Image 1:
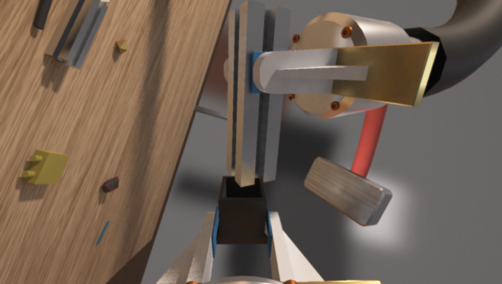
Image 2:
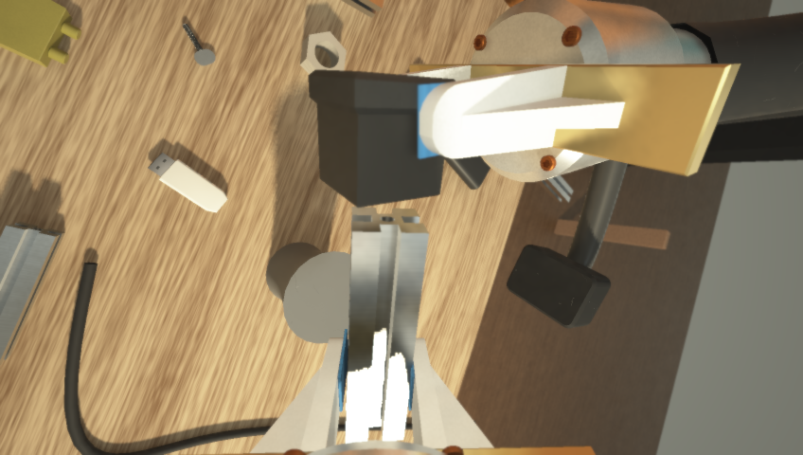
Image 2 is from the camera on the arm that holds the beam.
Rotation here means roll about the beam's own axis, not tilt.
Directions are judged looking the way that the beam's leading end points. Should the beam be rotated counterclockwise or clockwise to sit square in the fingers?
Counterclockwise
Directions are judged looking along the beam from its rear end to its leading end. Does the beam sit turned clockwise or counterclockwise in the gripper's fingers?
Clockwise
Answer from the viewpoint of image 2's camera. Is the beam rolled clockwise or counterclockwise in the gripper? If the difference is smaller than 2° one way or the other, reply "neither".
Counterclockwise
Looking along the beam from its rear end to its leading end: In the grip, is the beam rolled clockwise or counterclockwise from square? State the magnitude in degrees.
Clockwise, 5°
